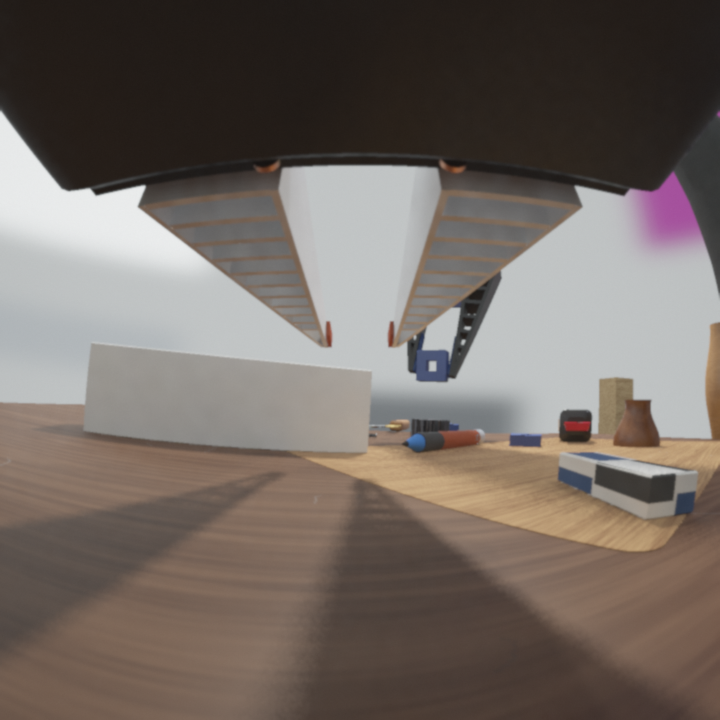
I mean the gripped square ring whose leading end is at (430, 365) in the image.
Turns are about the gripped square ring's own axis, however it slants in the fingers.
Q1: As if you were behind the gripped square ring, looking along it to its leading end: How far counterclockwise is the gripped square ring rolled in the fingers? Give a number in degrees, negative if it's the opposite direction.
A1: -6
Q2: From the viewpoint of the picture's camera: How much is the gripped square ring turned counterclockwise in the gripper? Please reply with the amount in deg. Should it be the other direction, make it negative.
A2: +6
